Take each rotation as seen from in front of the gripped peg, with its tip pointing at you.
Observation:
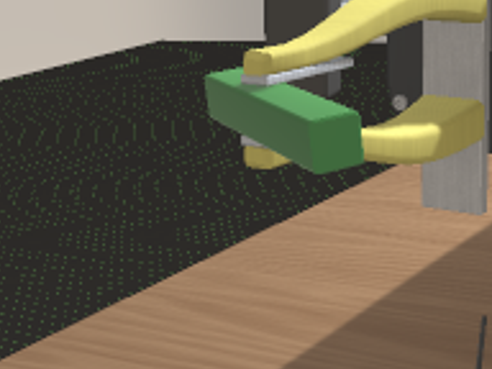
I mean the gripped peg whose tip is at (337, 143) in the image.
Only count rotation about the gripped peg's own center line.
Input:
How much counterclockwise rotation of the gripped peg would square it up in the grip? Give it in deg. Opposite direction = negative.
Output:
-7.3
